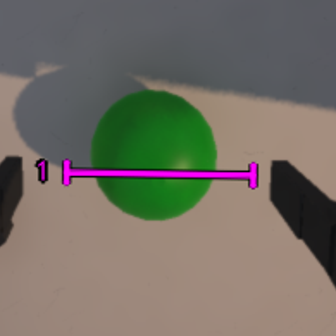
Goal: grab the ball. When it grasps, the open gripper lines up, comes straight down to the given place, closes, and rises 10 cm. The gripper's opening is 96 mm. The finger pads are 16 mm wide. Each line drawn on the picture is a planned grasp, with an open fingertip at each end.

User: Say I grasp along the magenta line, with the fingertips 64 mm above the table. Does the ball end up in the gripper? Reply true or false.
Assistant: false
